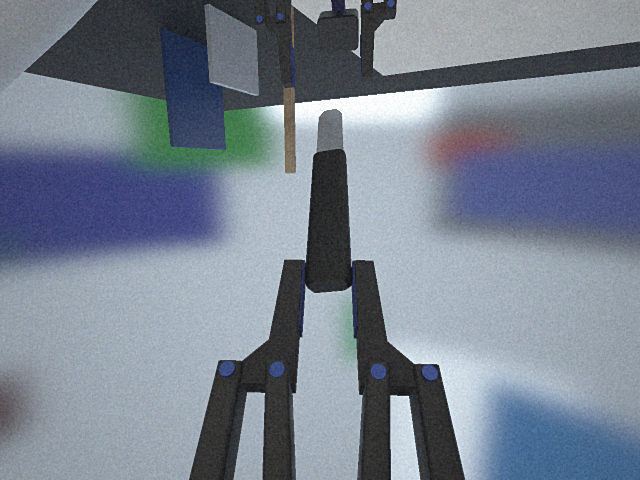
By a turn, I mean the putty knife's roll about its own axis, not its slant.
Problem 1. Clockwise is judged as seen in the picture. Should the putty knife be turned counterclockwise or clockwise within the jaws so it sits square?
Clockwise

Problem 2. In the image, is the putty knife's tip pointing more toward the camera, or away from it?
Away

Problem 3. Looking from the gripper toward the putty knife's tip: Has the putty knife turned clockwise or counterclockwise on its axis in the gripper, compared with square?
Counterclockwise

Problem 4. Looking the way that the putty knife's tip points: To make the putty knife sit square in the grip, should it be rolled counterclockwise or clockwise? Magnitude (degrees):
10° clockwise
